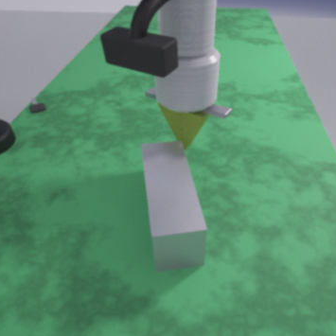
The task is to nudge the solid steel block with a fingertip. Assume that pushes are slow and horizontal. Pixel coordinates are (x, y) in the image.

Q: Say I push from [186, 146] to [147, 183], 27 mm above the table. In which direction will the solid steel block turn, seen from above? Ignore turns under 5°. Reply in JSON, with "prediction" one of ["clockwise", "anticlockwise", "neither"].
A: {"prediction": "anticlockwise"}
